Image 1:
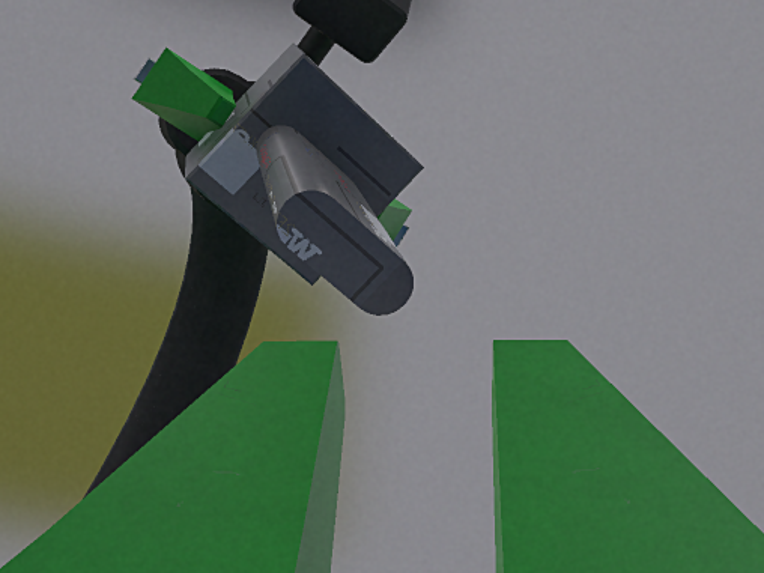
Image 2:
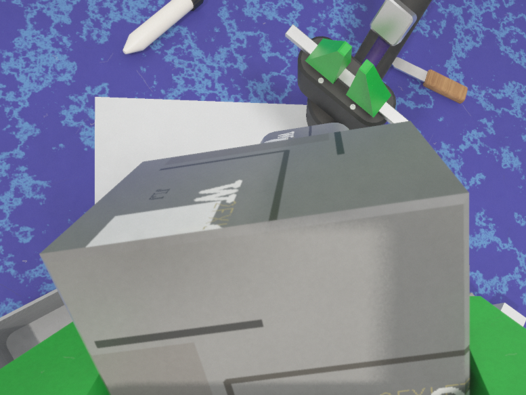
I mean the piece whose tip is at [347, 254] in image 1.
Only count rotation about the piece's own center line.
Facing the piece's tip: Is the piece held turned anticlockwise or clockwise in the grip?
Clockwise
